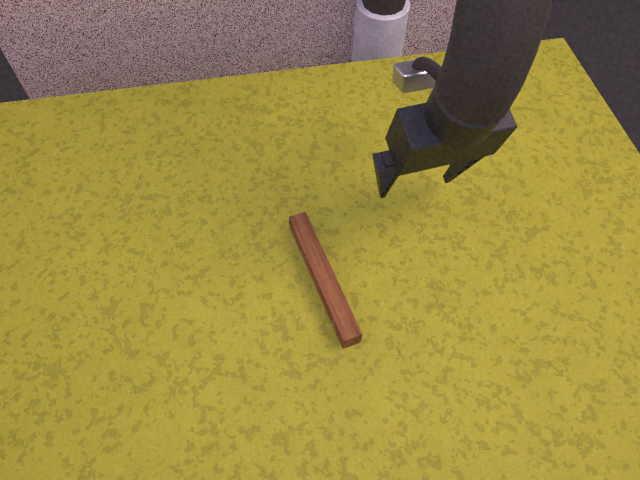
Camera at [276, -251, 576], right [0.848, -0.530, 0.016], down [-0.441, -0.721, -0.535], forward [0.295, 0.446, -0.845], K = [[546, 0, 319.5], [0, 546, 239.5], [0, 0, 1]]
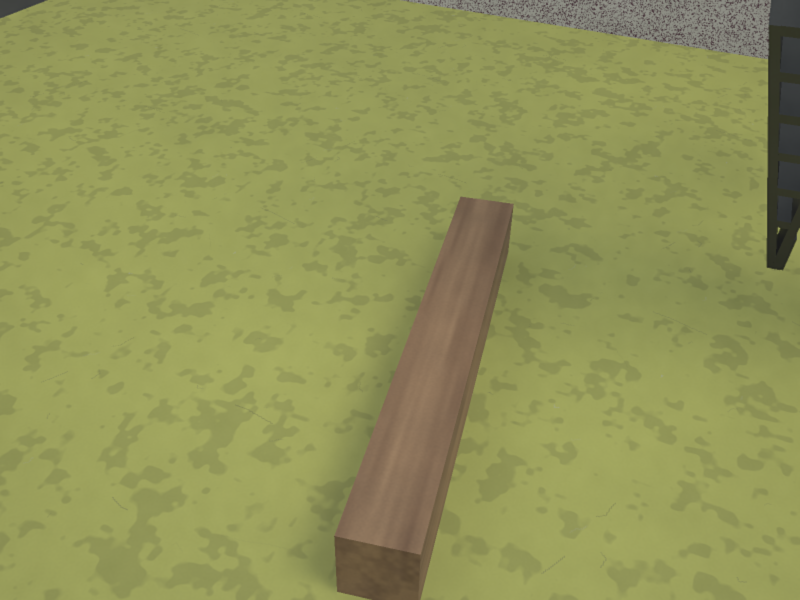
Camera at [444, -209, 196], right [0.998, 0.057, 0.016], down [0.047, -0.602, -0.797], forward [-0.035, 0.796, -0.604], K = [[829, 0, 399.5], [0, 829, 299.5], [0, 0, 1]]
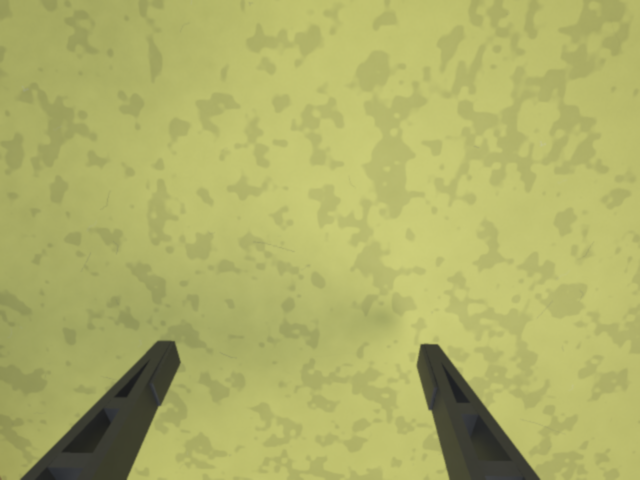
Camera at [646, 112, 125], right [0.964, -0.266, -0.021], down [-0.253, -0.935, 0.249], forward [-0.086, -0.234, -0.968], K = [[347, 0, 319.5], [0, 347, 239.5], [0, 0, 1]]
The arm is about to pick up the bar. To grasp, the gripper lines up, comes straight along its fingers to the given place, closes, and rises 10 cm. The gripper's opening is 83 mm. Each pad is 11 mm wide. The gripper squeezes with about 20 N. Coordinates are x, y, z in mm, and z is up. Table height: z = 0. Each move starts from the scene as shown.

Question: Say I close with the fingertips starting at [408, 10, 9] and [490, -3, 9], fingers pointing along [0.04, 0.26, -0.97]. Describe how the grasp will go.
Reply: It's held firmly, and lifts cleanly.

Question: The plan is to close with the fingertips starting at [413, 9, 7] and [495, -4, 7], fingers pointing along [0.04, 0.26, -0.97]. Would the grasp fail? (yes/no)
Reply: no

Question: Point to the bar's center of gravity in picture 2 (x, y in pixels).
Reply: [443, 357]

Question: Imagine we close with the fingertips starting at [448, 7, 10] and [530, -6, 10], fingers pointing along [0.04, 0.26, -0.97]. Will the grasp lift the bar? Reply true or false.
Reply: false

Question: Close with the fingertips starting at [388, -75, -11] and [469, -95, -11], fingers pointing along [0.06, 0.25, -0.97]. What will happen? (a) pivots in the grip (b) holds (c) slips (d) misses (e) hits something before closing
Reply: e

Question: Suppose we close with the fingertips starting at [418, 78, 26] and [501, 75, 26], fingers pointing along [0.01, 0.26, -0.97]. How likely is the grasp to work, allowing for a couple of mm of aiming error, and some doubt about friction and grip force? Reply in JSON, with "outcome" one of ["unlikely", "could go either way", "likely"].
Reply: {"outcome": "could go either way"}

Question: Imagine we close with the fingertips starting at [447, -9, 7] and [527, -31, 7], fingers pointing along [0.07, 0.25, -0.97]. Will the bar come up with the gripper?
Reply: No

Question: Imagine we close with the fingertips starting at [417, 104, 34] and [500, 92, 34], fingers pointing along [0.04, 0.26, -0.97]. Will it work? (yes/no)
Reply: no

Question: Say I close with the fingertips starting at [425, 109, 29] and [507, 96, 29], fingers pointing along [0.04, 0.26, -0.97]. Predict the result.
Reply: The fingers miss it, and close on air.
